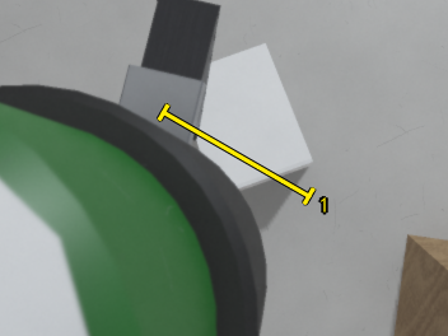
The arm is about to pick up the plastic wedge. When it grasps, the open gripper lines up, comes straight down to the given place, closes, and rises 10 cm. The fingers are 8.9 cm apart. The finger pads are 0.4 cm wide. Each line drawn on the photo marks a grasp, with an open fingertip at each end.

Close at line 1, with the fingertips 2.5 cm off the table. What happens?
It slips out of the fingers as they lift.
